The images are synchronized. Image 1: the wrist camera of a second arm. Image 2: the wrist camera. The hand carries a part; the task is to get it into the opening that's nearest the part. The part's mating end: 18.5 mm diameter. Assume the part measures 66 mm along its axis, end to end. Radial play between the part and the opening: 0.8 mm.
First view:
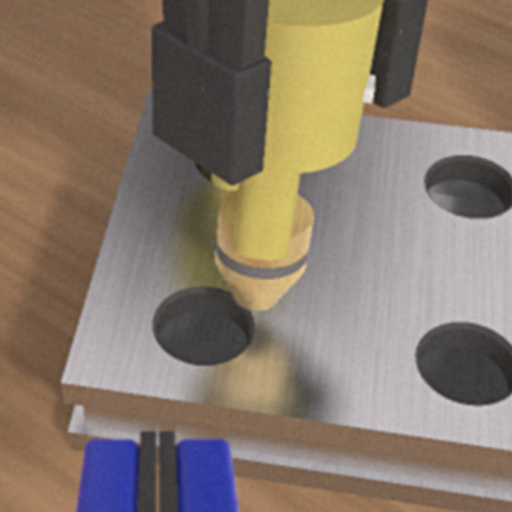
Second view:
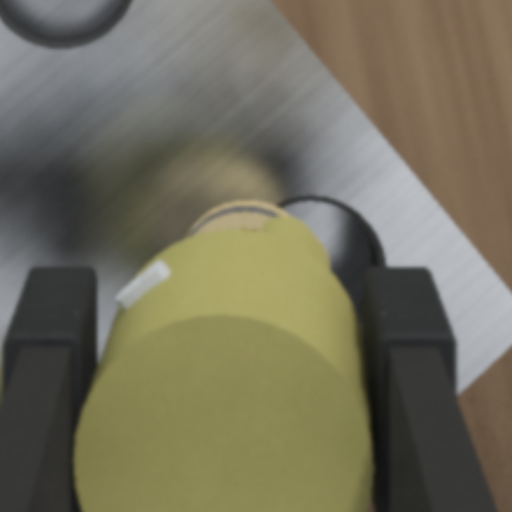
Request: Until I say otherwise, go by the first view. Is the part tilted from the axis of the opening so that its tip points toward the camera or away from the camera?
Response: Toward
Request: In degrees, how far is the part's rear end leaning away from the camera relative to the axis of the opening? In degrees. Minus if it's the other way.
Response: 11
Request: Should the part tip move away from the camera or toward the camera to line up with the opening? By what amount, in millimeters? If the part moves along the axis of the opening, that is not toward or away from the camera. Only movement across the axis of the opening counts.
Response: Toward, 3 mm
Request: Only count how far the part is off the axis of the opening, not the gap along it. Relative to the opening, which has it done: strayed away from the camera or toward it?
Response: away
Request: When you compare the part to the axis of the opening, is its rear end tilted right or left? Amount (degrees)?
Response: Right, 1°
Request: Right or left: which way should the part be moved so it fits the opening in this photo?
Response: left
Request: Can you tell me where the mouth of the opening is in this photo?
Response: (203, 325)
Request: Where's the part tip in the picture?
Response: (255, 297)
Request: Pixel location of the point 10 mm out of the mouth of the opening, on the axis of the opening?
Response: (205, 294)
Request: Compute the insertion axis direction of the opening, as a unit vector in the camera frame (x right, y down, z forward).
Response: [0.00, 0.59, 0.81]
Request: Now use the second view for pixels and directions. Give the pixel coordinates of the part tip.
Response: (250, 246)
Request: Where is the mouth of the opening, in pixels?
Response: (311, 275)
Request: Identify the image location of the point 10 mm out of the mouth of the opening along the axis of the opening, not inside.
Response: (321, 291)
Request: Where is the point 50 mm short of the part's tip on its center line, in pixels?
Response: (231, 396)
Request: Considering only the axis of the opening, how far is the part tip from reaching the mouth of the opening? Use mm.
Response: 7 mm
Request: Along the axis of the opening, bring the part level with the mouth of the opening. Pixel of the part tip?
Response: (245, 236)
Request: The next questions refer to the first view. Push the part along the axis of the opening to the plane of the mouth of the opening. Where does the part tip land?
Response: (253, 318)
